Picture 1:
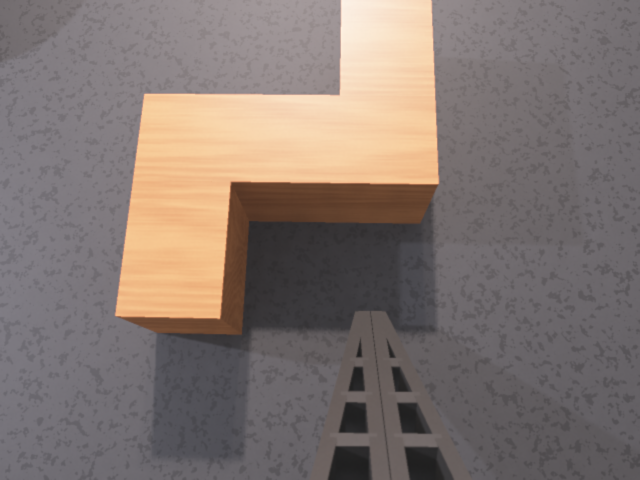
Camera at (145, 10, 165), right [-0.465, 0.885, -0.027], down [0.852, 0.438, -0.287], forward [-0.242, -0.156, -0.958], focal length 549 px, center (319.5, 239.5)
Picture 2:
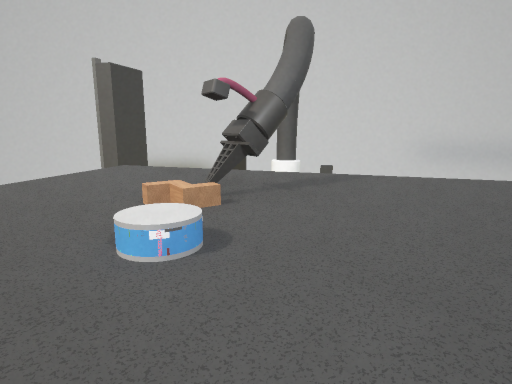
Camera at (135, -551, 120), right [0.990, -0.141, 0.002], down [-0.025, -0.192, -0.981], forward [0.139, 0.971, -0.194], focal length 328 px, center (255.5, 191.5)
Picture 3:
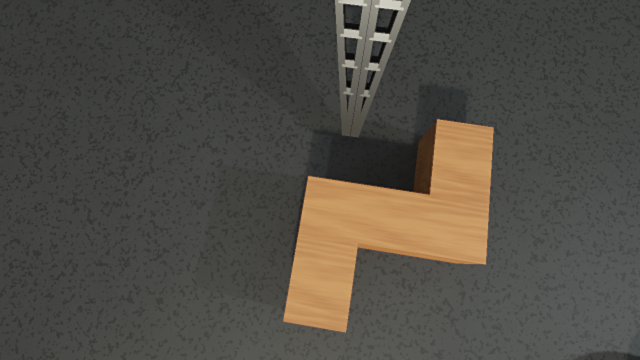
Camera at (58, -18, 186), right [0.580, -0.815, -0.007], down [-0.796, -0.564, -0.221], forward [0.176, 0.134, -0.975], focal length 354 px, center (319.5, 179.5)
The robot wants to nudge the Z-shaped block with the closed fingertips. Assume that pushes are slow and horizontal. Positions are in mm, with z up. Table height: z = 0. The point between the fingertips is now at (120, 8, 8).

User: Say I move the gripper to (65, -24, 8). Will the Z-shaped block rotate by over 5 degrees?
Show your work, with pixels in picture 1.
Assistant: The push goes from (370, 320) to (355, 121).
In picture 1, it goes mostly up.
The center of mass is at (291, 162). Projected to the push's height, it's at (293, 174).
The push's line passes right of the center of mass.
Pushing up, right of the center of mass, turns it counterclockwise.
Answer: Yes
